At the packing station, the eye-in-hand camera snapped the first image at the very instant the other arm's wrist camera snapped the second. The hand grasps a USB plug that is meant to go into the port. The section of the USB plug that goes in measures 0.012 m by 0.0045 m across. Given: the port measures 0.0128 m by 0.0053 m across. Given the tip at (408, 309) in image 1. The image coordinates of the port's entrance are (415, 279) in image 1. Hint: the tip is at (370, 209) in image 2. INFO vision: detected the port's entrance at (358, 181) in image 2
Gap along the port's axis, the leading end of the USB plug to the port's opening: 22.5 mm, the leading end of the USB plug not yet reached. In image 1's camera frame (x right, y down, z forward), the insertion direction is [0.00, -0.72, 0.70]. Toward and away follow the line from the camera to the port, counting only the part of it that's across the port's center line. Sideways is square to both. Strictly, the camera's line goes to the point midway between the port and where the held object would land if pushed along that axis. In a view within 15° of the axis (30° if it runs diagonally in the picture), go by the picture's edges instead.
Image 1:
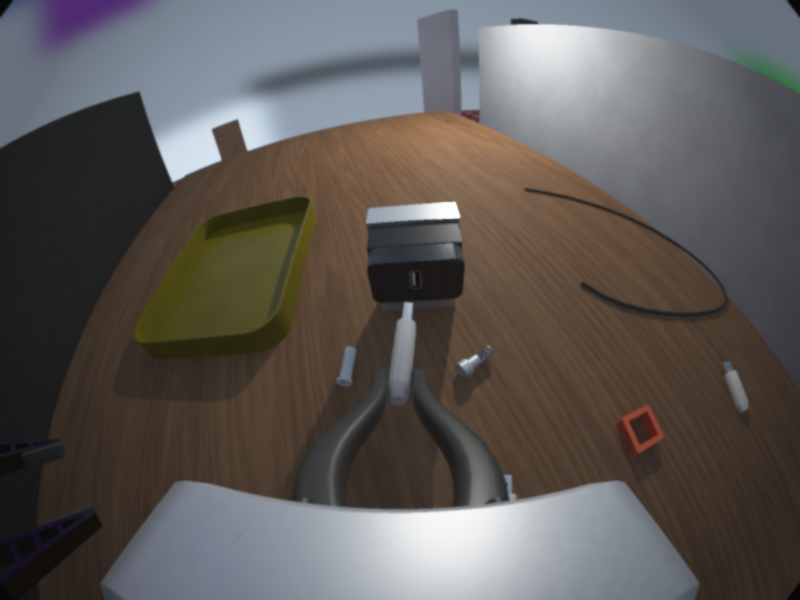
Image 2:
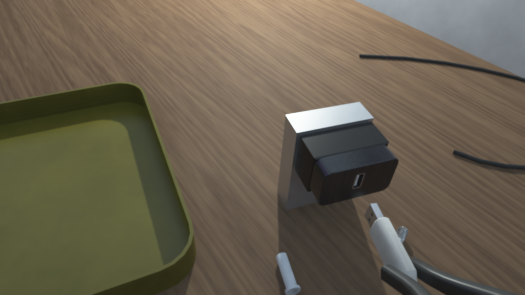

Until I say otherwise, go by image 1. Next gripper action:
Swing the USB plug's rear end 7° to the right and 3° nearer to the camera, pivoting on its tip. Roll it 3° anticlockwise, as seen from its rear end. Shift the USB plug 4 mm to the right and 1 mm nearer to the camera. Then push it straight in.
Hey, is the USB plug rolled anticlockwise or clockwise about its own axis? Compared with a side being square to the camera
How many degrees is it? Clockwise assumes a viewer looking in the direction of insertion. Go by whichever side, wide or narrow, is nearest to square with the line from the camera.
anticlockwise, 5°
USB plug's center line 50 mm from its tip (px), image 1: (397, 398)
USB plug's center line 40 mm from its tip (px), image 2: (400, 268)
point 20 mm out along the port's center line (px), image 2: (374, 203)
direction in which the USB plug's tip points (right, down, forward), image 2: [-0.21, -0.70, 0.68]
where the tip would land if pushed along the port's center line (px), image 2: (352, 183)
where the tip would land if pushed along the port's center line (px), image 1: (407, 281)
